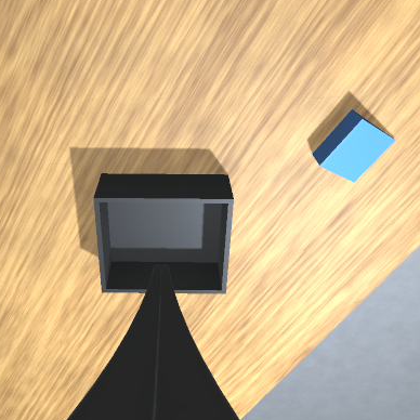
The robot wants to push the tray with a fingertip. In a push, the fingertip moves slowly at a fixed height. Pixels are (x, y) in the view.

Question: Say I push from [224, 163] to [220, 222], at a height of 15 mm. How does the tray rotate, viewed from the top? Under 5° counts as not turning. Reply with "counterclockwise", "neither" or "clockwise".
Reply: clockwise
